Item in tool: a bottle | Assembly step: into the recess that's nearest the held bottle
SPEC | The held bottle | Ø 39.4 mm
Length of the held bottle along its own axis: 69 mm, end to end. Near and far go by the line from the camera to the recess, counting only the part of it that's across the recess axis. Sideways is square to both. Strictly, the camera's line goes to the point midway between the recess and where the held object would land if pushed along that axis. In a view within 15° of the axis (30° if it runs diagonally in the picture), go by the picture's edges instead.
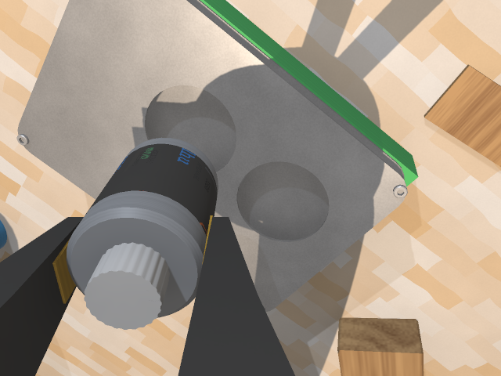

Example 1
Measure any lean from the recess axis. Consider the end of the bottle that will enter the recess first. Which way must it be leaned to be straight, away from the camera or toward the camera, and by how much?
Toward the camera, 10°

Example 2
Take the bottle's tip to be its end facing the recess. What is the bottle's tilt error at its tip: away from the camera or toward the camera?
The tip is off by 10° away from the camera.

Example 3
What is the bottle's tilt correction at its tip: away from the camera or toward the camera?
The tip needs 10° toward the camera.

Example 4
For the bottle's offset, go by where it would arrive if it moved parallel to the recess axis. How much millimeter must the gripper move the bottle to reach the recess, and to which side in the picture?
7.6 mm to the left

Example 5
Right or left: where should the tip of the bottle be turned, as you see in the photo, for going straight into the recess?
right

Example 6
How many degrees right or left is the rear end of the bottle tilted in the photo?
8° right.

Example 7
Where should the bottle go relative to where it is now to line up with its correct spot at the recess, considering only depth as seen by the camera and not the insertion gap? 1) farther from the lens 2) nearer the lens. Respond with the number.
2

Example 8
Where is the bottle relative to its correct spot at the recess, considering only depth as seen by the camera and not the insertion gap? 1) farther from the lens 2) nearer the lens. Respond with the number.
1

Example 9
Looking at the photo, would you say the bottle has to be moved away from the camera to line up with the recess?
No
